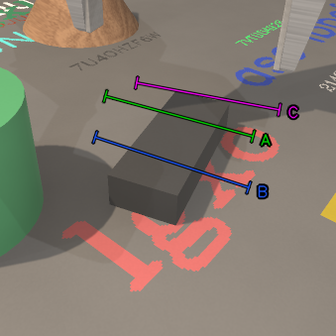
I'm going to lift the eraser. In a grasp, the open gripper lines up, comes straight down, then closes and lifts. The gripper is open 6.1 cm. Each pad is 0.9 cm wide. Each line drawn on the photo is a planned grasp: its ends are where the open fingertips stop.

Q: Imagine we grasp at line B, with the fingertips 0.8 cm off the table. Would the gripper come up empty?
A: No
